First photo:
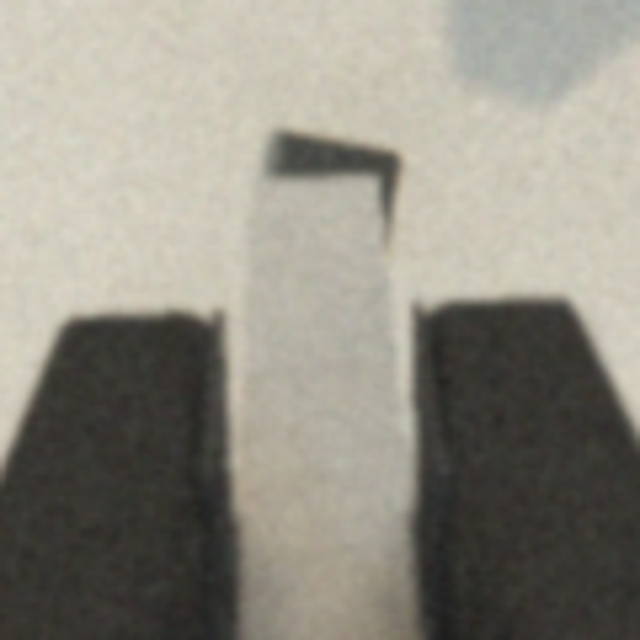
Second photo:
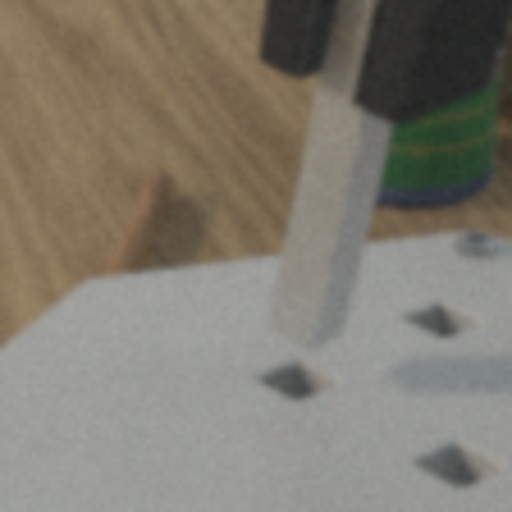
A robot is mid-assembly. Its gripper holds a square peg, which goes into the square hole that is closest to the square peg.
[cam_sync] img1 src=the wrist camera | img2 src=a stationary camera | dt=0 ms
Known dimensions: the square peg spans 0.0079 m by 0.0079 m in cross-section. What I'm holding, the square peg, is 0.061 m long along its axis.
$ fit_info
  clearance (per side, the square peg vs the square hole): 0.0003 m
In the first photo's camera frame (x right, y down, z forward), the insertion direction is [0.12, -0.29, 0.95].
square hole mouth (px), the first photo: (328, 202)
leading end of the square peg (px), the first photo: (315, 236)
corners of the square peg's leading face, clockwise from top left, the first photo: (248, 179), (378, 174), (381, 293), (253, 298)
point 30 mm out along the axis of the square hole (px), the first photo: (245, 445)
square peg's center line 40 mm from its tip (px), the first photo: (327, 599)
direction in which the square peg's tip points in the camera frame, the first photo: [-0.04, -0.25, 0.97]
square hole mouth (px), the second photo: (297, 379)
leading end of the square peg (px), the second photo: (305, 331)
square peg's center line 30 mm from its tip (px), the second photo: (348, 138)
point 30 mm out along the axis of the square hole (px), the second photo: (305, 180)
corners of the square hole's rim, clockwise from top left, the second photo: (253, 377), (298, 358), (341, 381), (296, 400)
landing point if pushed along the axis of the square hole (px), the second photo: (303, 377)
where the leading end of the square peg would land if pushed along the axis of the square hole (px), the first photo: (332, 188)
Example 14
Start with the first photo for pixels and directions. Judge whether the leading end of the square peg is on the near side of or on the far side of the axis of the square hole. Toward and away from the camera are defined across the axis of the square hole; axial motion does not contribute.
near side
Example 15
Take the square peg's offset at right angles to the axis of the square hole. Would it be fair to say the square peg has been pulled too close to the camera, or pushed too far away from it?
pulled
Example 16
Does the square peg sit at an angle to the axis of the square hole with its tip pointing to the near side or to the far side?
far side
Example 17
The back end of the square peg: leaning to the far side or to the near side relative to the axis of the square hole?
near side
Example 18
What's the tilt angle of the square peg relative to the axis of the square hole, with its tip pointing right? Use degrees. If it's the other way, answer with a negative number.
-8
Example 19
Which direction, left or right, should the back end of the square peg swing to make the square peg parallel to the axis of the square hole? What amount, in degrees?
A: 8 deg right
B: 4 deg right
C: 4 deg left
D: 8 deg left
D
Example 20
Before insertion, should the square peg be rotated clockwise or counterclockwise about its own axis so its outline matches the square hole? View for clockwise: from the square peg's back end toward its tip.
clockwise
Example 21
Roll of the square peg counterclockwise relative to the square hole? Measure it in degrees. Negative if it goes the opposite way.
10
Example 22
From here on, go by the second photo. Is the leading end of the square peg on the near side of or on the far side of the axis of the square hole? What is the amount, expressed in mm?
far side, 0.7 mm
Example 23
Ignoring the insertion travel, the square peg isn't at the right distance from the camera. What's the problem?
It's too far from the camera.
